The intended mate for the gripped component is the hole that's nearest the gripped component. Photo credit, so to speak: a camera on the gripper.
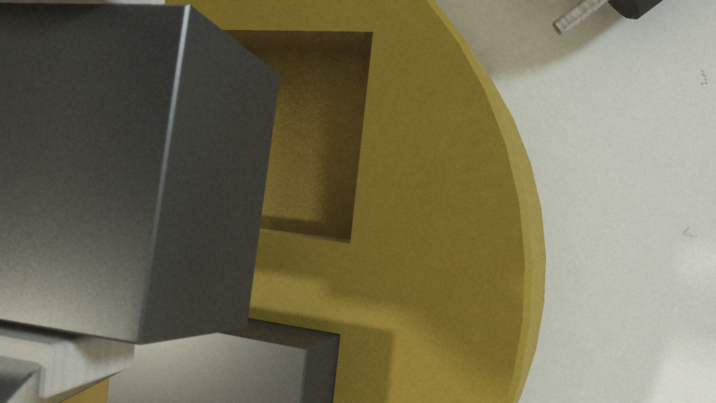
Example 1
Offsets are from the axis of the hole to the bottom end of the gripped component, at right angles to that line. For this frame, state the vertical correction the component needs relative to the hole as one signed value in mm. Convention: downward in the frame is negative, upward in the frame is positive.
+17.4 mm

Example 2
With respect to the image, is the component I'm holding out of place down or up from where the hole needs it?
down

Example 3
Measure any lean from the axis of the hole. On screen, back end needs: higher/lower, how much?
Lower, 5°

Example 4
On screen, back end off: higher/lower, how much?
Higher, 5°

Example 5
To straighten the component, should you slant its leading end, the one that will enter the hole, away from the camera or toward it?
toward

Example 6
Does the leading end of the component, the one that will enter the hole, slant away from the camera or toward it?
away

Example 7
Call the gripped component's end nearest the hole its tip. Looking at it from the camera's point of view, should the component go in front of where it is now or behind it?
front

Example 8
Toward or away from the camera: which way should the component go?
Toward the camera

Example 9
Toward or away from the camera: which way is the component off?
Away from the camera
